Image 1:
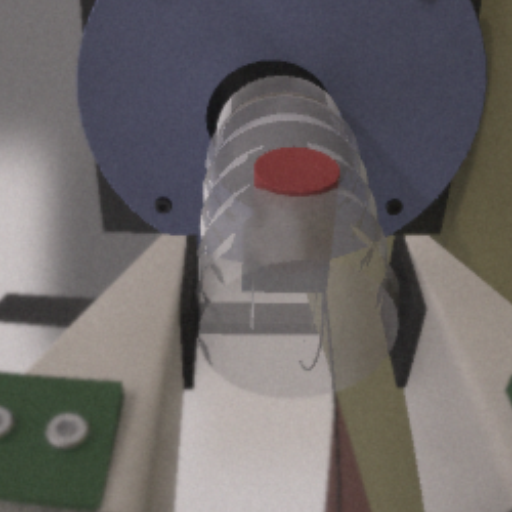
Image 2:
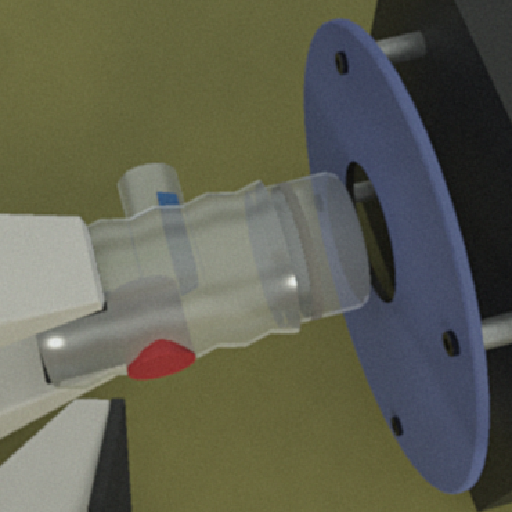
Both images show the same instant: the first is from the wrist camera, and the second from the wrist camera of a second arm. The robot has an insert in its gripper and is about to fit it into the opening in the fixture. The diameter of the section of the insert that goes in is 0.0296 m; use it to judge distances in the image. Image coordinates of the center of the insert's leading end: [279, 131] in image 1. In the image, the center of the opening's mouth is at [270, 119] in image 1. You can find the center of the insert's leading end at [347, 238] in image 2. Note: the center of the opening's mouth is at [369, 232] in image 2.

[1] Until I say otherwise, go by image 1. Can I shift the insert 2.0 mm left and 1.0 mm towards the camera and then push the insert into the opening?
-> Yes. It's already straight, so go ahead.

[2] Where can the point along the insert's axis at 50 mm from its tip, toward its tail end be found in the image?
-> [293, 268]

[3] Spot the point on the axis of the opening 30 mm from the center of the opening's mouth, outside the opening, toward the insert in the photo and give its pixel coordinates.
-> [275, 187]

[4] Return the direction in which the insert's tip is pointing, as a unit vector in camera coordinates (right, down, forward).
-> [0.03, -0.46, 0.88]

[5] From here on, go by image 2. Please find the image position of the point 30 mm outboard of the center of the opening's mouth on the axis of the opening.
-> [231, 267]

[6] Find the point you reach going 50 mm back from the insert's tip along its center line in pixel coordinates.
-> [117, 297]

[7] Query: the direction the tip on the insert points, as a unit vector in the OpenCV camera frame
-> [0.97, -0.25, 0.09]

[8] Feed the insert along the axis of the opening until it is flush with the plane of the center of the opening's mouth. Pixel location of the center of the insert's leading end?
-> [366, 233]

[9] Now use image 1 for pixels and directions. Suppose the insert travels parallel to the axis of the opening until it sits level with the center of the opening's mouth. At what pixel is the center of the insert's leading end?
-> [278, 122]
